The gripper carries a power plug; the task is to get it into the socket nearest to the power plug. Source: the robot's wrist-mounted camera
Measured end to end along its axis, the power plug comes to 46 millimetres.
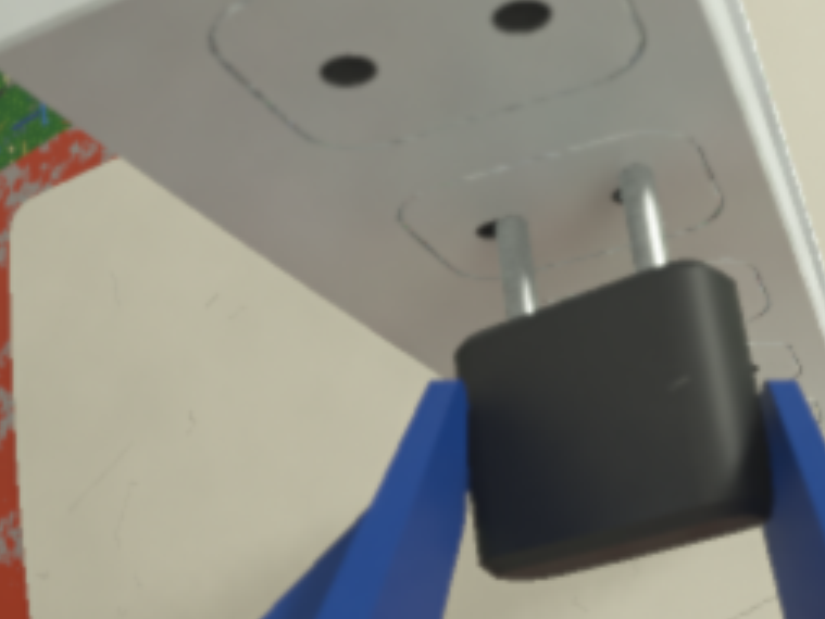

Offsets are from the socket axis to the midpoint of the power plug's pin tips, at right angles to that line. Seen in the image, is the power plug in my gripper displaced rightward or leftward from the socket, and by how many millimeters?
Rightward, 1.1 mm
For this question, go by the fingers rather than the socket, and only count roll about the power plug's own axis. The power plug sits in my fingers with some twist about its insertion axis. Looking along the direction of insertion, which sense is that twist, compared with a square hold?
Counterclockwise
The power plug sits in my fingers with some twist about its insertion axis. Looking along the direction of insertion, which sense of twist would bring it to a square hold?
Clockwise
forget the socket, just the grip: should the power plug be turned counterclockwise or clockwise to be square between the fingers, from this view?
clockwise
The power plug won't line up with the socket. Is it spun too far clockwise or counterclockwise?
It's spun 15° too far counterclockwise.
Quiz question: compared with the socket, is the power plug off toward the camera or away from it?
Toward it
